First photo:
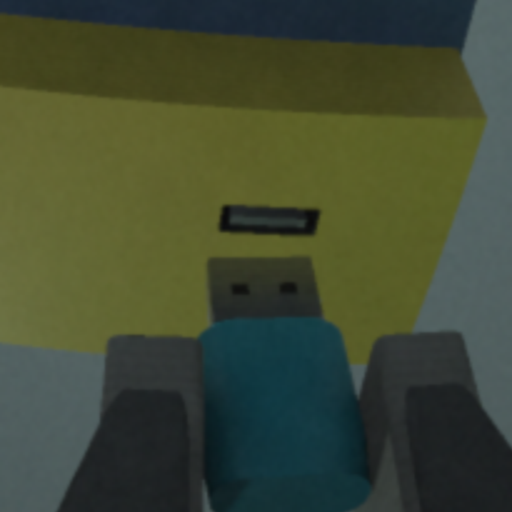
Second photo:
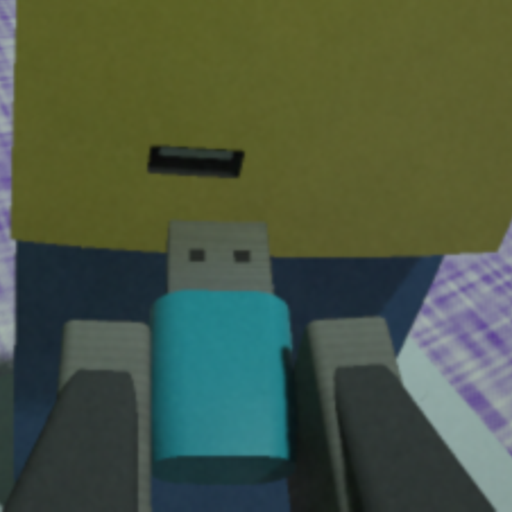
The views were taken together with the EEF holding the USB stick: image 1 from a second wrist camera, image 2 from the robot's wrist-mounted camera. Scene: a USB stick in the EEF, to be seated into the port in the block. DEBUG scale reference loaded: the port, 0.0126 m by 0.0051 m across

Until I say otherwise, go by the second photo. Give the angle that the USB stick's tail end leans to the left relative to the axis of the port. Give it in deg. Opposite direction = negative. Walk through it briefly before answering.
Tip at (216, 231)
30 mm back along its center line: (222, 446)
If it were straight, that would be at (235, 434)
The difference has a component of 14.3 px to the left
At about 10.13 px/mm, that's 14.3 / 10.13 = 1.4 mm
Its tail end leans asin(1.4 / 30) = 3° that way, so its tip points to the right
So: 3
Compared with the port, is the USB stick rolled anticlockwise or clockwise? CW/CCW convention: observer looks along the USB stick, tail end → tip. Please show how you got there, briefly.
Across its tip, its midline runs from (167, 230) to (264, 232)
Matched to the port, that would run from (168, 228) to (264, 234)
So it's rolled about 3° anticlockwise
So: anticlockwise
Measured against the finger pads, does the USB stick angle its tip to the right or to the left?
right
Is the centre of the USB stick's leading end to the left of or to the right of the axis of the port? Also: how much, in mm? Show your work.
Tip at (216, 231), port at (195, 162)
Gap along the axis ≈ 10.9 mm
Pushed straight in, it lands at (210, 175)
Its miss has a component of 13.9 px to the right
Scale that way ≈ 7.55 px/mm
Offset = 13.9 / 7.55 = 1.8 mm
So: right, 1.8 mm
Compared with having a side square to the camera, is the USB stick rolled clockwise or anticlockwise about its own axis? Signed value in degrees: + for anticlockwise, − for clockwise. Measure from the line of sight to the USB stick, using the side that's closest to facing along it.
-7
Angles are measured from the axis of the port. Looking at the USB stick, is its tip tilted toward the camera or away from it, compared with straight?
toward
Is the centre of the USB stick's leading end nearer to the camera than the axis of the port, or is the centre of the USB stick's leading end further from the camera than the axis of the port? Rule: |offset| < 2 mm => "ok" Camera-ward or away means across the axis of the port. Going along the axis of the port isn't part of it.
further
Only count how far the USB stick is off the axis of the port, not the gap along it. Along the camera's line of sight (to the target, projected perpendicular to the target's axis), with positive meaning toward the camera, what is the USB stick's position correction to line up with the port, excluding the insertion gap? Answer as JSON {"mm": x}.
{"mm": 2.6}
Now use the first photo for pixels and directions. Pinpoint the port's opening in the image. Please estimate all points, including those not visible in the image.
(269, 221)
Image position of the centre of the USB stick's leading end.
(257, 270)
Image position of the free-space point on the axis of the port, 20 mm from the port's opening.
(280, 342)
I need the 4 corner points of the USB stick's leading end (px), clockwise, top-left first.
(206, 256), (311, 254), (307, 282), (205, 284)
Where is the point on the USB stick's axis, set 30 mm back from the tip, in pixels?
(287, 475)
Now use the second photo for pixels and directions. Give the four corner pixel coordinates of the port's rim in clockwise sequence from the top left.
(150, 144), (245, 150), (239, 178), (146, 173)
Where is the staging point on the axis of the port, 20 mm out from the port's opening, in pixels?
(204, 272)
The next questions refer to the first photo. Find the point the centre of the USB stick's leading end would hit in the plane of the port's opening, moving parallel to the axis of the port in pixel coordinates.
(253, 207)
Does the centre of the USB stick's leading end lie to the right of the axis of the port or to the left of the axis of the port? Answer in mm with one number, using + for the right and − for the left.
-1.9
